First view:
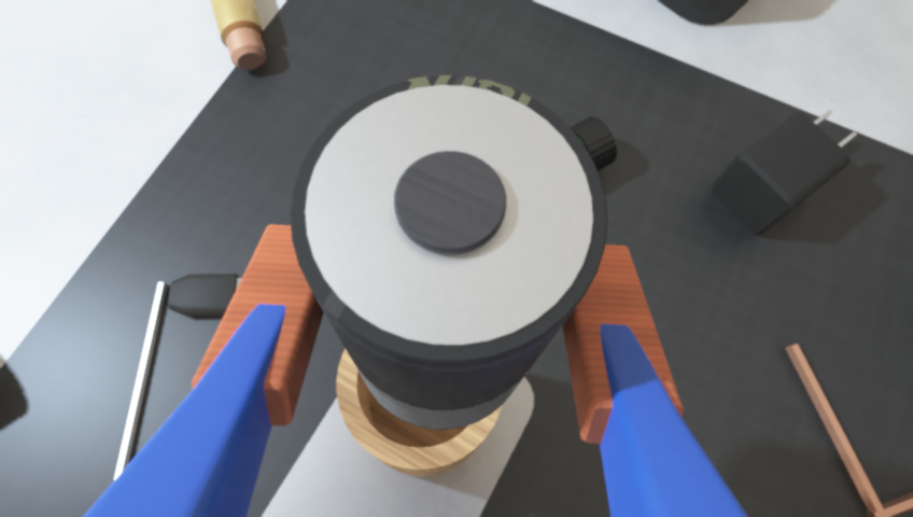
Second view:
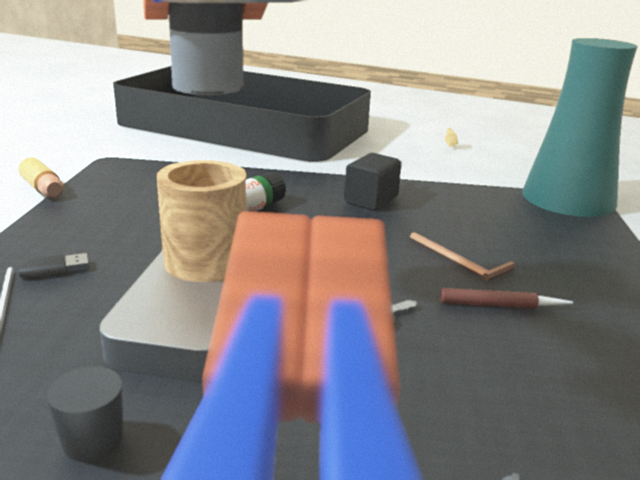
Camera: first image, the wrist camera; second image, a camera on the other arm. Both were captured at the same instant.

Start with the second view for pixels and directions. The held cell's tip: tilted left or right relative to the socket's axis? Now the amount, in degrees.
0°
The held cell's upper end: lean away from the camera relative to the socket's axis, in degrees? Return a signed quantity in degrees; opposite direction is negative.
0
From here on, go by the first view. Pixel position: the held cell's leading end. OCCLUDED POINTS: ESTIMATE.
[442, 342]
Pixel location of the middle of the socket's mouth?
[421, 380]
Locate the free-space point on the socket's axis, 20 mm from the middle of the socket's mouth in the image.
[419, 365]
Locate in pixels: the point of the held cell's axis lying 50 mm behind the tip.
[447, 244]
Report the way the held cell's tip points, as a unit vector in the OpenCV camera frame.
[-0.04, 0.36, 0.93]
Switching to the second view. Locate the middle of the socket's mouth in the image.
[201, 174]
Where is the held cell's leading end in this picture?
[208, 86]
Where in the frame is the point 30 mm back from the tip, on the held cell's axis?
[206, 20]
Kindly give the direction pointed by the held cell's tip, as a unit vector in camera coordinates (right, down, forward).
[-0.04, 0.89, 0.44]
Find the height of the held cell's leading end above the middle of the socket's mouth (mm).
43.7 mm
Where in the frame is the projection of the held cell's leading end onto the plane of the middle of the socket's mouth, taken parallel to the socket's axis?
[211, 173]
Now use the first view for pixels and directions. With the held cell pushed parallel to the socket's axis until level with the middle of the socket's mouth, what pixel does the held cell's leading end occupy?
[439, 382]
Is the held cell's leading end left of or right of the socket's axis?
right
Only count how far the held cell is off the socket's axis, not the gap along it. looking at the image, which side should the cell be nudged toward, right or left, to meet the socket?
left
